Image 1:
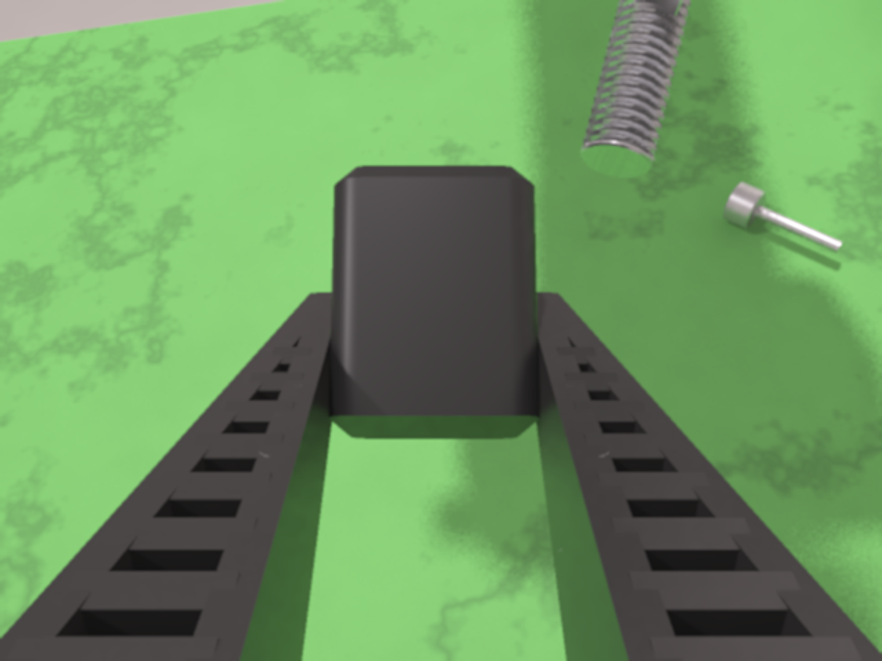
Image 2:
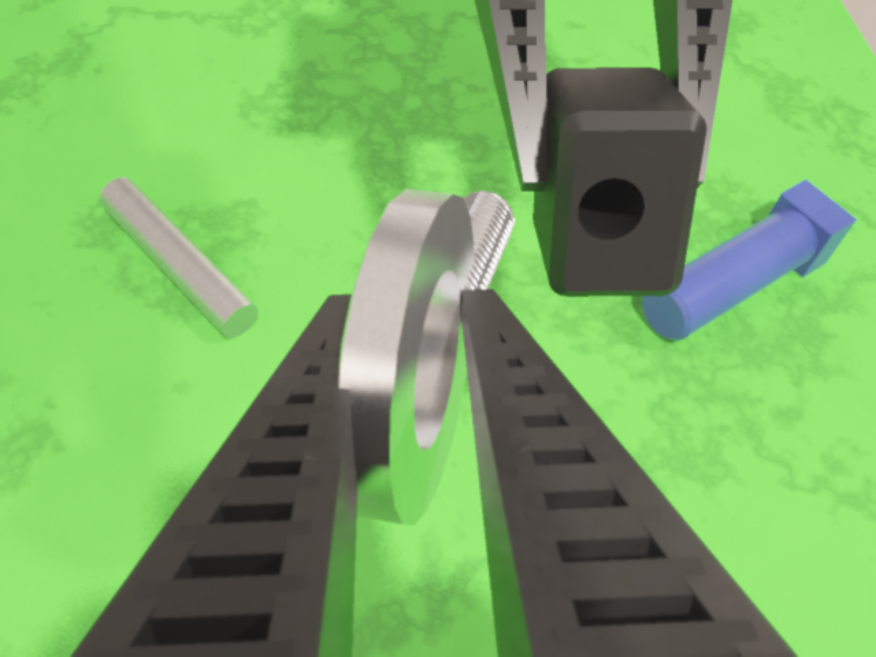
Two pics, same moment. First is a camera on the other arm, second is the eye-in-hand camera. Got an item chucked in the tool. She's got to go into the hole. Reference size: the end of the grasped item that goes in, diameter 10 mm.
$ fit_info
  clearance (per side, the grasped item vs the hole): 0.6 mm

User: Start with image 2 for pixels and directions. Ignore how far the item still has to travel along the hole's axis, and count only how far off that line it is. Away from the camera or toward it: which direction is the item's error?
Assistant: Toward the camera.
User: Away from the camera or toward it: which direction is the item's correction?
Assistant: Away from the camera.
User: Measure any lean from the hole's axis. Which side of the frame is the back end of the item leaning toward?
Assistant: Left
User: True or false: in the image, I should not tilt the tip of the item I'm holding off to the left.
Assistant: False
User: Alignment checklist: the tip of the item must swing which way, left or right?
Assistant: left
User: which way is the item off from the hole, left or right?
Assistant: left
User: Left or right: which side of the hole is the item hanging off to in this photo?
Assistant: left
